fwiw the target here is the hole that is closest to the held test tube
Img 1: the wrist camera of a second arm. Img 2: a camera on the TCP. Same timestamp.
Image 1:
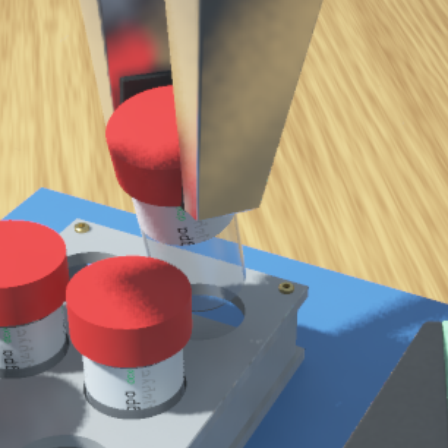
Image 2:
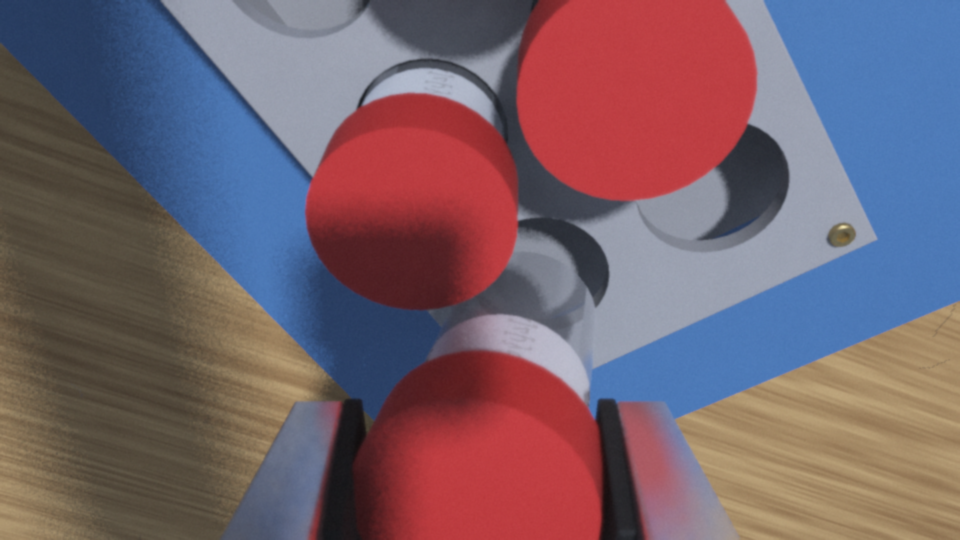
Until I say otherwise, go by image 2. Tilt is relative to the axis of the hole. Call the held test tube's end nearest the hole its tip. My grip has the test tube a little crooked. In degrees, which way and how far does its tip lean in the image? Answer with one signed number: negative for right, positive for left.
-6°

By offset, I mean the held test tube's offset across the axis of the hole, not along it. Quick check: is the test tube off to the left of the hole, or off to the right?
It's off to the left.

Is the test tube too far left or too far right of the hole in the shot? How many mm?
Left, 2.9 mm

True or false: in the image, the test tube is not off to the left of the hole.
False

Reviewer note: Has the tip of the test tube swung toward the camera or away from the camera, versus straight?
The tip has swung 13° away from the camera.

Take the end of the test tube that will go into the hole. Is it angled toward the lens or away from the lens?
Away from the lens

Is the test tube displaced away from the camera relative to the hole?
No

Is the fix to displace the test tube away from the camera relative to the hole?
Yes
